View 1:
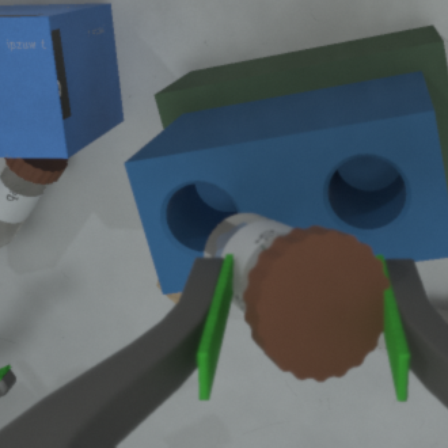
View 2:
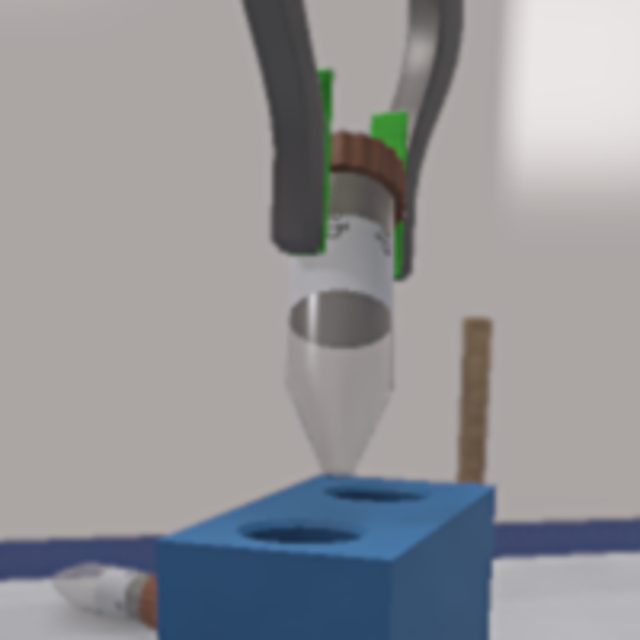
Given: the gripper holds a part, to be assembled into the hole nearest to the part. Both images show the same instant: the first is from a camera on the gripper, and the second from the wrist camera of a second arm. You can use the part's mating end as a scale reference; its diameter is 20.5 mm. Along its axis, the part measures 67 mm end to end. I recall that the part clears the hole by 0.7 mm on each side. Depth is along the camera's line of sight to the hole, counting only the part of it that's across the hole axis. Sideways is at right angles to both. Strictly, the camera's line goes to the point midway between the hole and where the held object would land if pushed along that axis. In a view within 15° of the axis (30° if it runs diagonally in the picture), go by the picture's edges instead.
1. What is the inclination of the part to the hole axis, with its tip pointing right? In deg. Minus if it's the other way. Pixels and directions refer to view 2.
-1
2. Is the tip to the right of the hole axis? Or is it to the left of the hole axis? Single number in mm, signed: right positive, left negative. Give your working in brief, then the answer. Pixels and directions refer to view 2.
Tip at (338, 475), hole at (302, 531)
Gap along the axis ≈ 9.3 mm
Pushed straight in, it lands at (337, 524)
Its miss has a component of 34.3 px right
Scale that way ≈ 5.38 px/mm
Offset = 34.3 / 5.38 = 6.4 mm
Final answer: 6.4
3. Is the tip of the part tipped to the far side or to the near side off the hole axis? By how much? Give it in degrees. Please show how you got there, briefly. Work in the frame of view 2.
If it were straight, the part would be seen about 82° from end-on
It's seen about 116° from end-on
Its back end leans 116 - 82 = 34° to the far side, so its tip points to the near side
Final answer: 34° to the near side
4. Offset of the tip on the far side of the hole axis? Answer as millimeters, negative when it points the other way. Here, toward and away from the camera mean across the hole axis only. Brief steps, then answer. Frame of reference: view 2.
View 2: tip at (338, 475), hole at (302, 531)
View 1: tip at (225, 242), hole at (200, 220)
Let g be the gap along the axis, d the offset away from view 2's camera, and s the offset to the right in view 2
s ≈ 6.4 mm
In view 2 it looks 10.5 mm out along the axis: 0.98 g + 0.19 d = 10.5
In view 1 it looks 1.4 mm out along the axis: 0.5 g - 0.78 d + 0.38 s = 1.4
Solving: g = 9.3 mm, d = 7.3 mm
Final answer: 7.3
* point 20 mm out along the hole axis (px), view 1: (178, 253)
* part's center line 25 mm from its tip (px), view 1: (252, 259)
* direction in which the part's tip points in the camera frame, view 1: [-0.39, 0.04, 0.92]
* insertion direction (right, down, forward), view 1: [0.11, -0.26, 0.96]
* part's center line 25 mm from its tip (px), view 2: (340, 357)
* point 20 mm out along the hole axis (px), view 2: (303, 420)
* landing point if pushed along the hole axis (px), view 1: (233, 227)
